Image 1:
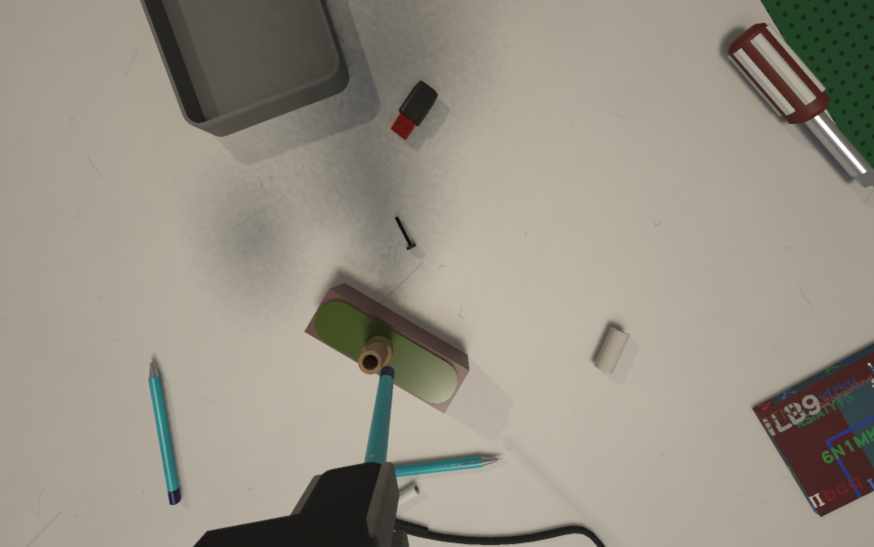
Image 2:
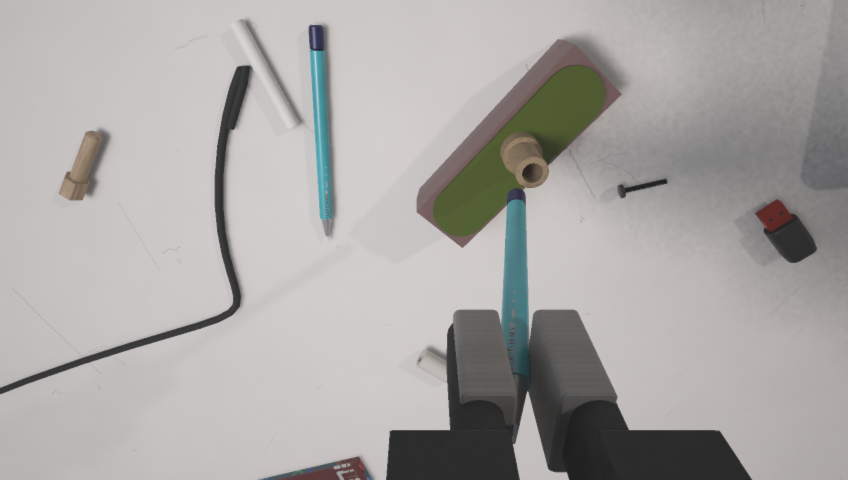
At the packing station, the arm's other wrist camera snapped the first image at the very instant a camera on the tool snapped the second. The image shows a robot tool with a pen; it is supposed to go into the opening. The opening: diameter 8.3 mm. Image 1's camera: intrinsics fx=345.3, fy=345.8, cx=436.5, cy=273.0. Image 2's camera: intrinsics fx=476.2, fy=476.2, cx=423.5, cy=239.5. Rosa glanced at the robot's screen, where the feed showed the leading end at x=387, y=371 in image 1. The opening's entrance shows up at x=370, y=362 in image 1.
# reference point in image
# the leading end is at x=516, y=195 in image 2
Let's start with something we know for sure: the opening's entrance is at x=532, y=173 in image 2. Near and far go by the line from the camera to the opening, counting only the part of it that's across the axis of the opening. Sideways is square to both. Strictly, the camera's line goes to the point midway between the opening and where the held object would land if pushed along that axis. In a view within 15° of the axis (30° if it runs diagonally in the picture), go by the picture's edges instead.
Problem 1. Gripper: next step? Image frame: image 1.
Swing the pen's tail end 5° to the left and 9° toward the top of the picture, pivoting on its leading end. Move the pen 9.5 mm to the left and 4.2 mm toward the top of the picture. Then guide it straight in.
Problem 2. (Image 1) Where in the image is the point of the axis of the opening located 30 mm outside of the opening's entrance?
x=357, y=379
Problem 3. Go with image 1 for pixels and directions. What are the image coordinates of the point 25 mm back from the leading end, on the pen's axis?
x=384, y=395
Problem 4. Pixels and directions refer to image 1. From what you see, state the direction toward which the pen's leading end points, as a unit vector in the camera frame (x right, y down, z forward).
[-0.08, -0.16, 0.98]
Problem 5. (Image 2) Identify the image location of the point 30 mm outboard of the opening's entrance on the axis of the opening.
x=550, y=203
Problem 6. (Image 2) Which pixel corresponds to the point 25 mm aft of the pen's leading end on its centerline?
x=516, y=225
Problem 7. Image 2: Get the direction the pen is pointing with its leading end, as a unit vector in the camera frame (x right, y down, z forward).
[0.17, -0.51, 0.85]
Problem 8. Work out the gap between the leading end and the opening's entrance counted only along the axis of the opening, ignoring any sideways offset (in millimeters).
2.2
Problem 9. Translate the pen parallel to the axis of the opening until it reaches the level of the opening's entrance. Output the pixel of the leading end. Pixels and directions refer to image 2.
x=515, y=193
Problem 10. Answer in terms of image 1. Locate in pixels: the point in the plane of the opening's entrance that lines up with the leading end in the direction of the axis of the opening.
x=388, y=370
